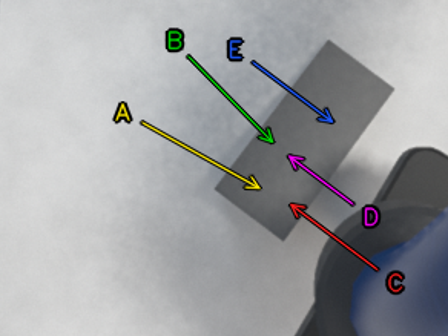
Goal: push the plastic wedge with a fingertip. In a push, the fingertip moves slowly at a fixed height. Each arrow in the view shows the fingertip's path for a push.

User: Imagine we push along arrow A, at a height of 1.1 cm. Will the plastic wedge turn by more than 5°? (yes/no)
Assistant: yes
